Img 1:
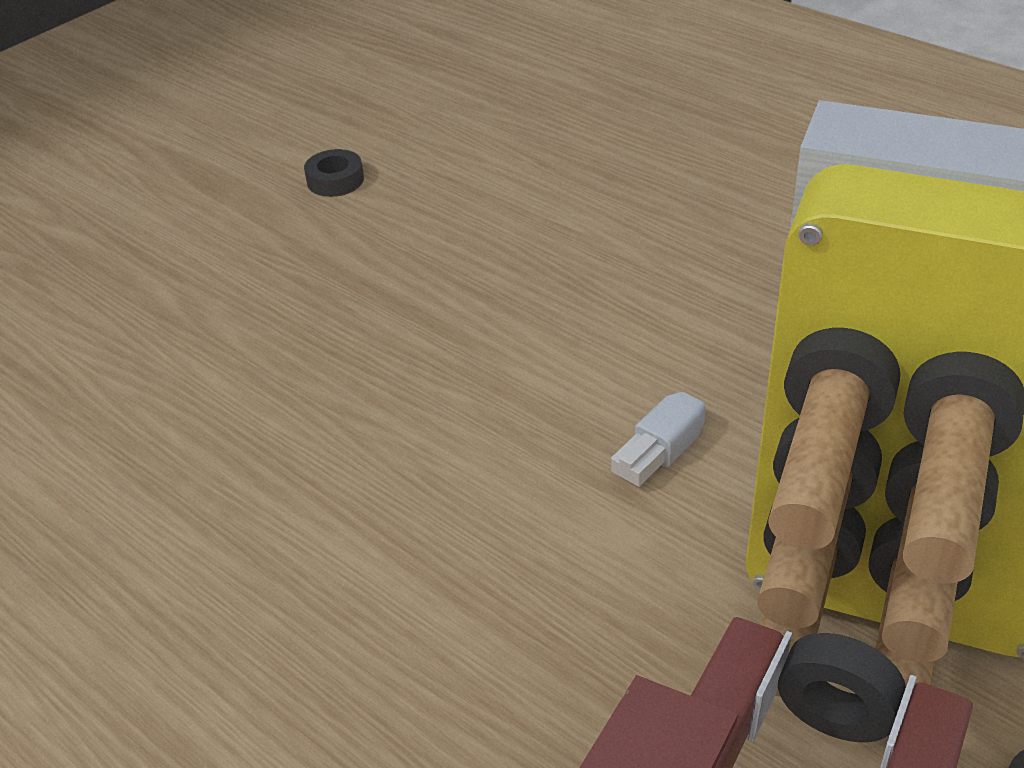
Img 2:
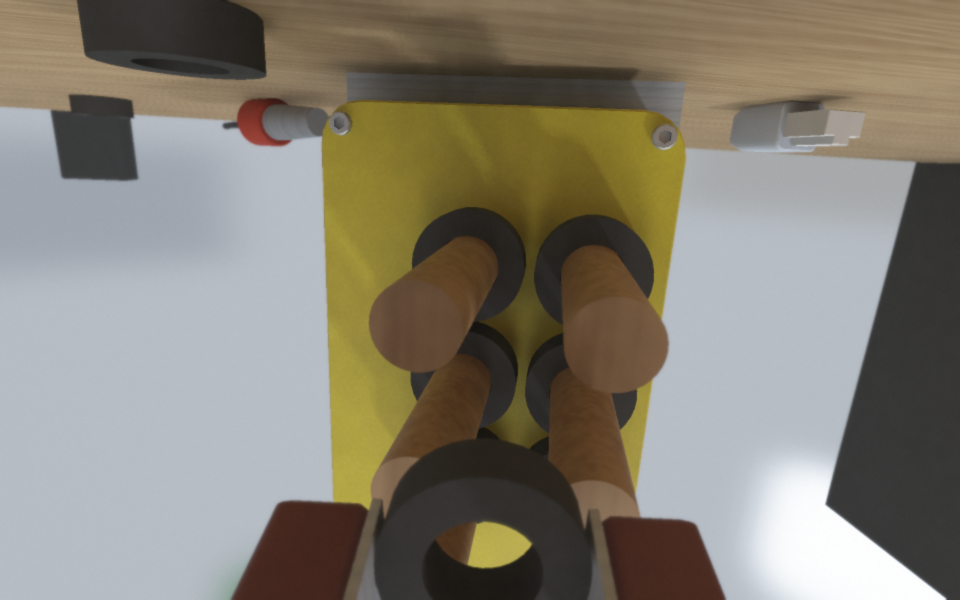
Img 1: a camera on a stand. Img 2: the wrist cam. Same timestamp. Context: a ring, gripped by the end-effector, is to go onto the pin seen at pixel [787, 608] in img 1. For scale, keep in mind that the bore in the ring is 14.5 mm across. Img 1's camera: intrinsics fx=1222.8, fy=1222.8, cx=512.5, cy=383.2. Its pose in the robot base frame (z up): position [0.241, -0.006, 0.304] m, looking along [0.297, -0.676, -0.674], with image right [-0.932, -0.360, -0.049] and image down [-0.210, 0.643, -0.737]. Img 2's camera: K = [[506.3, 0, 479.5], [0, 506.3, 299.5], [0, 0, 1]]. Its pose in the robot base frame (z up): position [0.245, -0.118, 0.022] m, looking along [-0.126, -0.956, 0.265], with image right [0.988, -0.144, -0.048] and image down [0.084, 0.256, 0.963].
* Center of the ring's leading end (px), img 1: (846, 672)
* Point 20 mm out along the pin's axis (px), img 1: (768, 678)
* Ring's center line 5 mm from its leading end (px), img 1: (840, 689)
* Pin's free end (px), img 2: (593, 520)
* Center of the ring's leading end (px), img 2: (484, 523)
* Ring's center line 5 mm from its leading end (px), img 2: (483, 550)
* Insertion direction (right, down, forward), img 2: [0.14, -0.26, 0.96]
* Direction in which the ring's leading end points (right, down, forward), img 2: [0.03, -0.25, 0.97]
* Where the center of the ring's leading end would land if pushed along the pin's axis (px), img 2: (492, 481)
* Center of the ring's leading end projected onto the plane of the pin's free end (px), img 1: (854, 638)
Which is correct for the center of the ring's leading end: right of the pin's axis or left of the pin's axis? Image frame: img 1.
Right
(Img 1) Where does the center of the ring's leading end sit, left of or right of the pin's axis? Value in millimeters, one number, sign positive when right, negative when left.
16
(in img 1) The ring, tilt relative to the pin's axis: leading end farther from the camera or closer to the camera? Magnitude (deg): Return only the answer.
Closer, 1°
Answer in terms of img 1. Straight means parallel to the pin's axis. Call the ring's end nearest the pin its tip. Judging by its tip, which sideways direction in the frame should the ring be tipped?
Left
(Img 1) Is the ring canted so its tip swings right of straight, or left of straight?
Right
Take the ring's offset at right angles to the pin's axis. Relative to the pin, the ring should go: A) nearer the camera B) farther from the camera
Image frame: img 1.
A
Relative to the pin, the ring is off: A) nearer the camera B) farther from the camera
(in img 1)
B
